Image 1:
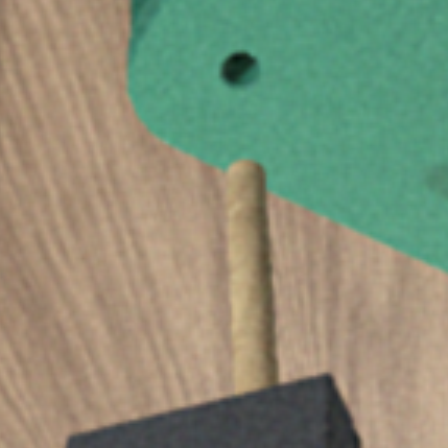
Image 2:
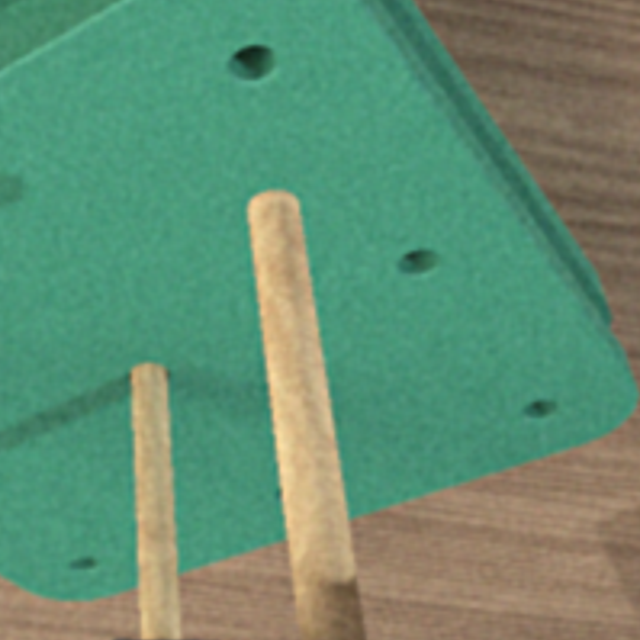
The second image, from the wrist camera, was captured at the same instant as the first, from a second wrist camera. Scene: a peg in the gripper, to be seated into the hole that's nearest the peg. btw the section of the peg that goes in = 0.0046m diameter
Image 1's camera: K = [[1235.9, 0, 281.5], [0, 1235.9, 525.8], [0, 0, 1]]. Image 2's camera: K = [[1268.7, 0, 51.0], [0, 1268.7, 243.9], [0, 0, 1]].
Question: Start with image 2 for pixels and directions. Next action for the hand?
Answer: It's lined up and straight, so slide it straight in.
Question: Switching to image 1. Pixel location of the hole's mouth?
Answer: (240, 70)
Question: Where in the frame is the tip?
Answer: (246, 175)
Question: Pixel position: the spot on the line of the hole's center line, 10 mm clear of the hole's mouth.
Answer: (243, 121)
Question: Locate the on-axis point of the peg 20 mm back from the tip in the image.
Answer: (252, 299)
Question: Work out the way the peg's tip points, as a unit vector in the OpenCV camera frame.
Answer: [-0.05, -0.82, 0.57]
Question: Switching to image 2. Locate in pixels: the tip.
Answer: (273, 207)
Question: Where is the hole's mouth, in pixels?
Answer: (253, 65)
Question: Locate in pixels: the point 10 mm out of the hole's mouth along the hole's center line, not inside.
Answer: (262, 133)
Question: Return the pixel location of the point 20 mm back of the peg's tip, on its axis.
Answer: (298, 386)
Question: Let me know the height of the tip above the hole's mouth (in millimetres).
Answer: 20
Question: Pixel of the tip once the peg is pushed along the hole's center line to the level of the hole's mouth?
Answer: (253, 65)
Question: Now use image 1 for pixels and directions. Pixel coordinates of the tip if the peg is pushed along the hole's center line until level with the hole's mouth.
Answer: (240, 70)
